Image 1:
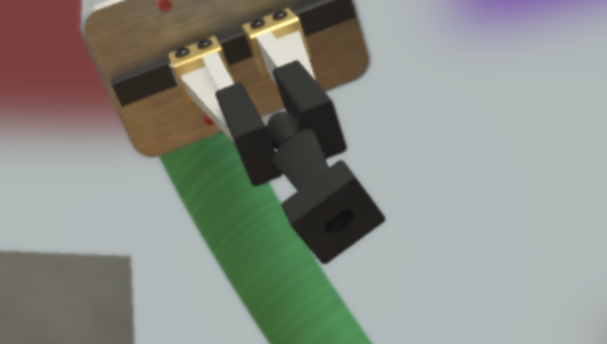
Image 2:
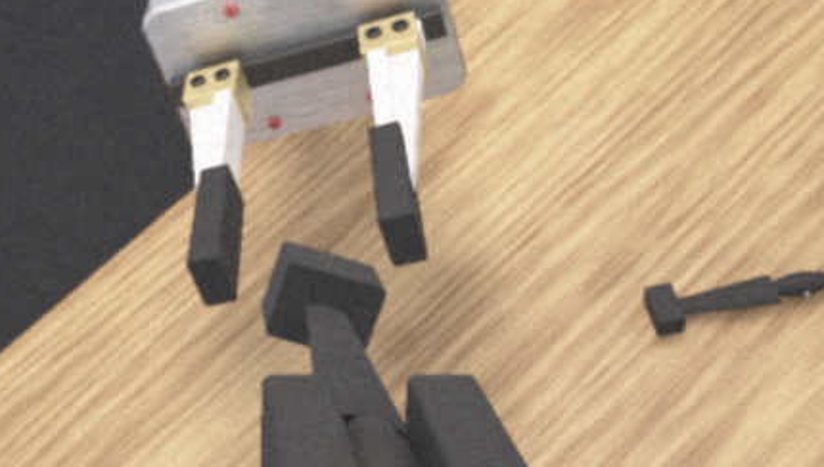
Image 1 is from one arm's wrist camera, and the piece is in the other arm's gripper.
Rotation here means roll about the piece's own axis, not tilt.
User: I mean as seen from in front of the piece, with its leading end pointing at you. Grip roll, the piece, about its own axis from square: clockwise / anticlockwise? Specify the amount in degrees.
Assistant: Anticlockwise, 17°

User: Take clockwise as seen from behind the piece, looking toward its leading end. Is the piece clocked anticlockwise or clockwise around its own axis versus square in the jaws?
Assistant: Clockwise

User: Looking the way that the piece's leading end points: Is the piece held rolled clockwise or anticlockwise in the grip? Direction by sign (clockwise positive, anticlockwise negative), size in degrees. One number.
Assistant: 17
